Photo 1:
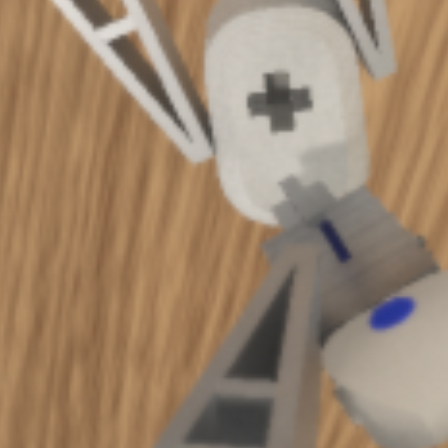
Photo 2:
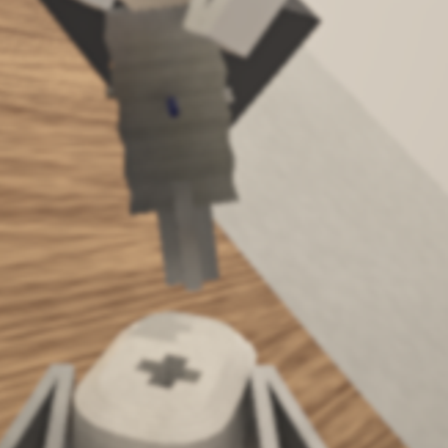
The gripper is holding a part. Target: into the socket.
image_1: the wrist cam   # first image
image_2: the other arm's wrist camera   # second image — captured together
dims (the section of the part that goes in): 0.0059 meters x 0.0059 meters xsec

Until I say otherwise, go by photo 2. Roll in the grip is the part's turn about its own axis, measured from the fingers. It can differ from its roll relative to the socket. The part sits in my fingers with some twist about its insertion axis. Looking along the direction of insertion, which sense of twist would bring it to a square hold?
Clockwise
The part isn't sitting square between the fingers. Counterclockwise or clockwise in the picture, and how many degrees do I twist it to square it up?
Clockwise, 29°
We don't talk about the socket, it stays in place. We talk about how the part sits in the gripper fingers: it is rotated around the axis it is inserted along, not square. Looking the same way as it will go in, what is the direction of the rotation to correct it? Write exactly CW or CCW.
CW
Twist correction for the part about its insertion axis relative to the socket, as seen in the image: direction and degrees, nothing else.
clockwise 21°
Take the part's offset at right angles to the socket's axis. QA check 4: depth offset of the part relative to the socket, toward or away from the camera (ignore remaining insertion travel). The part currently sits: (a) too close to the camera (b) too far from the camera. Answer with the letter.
b
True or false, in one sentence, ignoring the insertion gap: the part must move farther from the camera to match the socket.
False, it must not move farther from the camera.
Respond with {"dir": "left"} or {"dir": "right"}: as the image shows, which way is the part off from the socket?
{"dir": "right"}
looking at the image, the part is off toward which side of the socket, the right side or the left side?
the right side
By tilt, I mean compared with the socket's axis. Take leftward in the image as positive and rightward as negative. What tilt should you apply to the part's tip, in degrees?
11°
